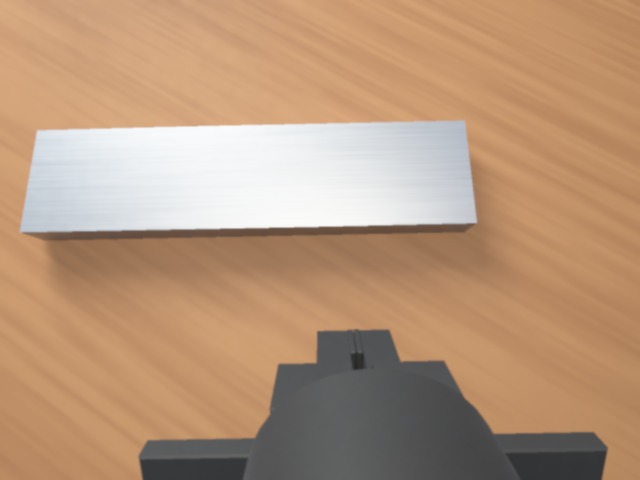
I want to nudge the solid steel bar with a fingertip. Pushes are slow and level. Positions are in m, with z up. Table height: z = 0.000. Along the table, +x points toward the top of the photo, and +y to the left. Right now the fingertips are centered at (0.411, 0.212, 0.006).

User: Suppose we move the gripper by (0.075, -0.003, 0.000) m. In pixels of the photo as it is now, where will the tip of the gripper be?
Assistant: (357, 164)

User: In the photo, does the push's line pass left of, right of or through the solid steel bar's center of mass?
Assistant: Right of it

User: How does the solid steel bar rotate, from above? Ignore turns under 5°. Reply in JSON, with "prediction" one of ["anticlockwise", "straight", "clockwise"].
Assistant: {"prediction": "anticlockwise"}
